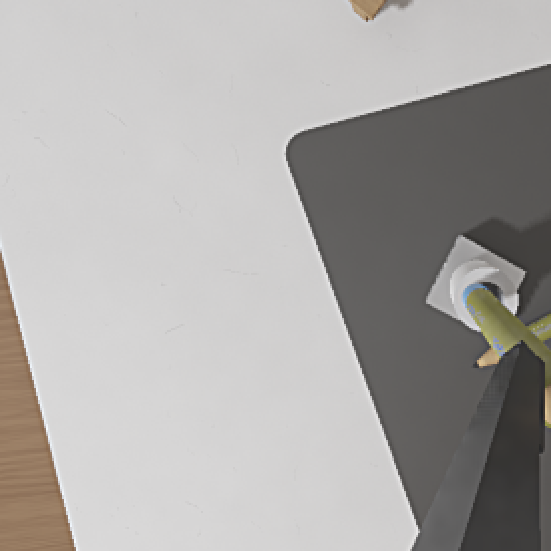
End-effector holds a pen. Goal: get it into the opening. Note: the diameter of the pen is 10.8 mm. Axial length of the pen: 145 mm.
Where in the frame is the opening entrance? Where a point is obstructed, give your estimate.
[486, 300]
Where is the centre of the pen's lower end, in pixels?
[475, 296]
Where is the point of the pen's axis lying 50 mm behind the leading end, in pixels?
[495, 321]
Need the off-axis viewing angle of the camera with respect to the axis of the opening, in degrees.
8 degrees
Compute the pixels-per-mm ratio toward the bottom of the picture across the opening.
2.6
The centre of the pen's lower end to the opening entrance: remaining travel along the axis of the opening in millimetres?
Hard to tell from nearly end-on: probably 0 to 6 mm. A look from the side would settle it.
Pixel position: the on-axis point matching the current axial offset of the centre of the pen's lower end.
[486, 300]
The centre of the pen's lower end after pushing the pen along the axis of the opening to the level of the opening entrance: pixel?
[475, 296]
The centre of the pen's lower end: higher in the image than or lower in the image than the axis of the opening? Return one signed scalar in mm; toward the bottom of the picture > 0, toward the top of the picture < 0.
-1.4
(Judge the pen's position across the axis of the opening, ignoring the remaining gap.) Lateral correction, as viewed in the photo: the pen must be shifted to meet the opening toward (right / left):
Right
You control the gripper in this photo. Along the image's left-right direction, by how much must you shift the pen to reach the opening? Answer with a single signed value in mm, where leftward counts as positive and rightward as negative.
-4.3 mm
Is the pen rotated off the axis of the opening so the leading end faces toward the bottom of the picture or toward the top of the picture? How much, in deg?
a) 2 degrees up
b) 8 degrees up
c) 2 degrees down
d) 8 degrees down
a
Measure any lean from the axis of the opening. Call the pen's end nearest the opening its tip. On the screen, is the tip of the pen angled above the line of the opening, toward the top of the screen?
Yes
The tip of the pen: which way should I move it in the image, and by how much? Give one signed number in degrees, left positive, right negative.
-3°
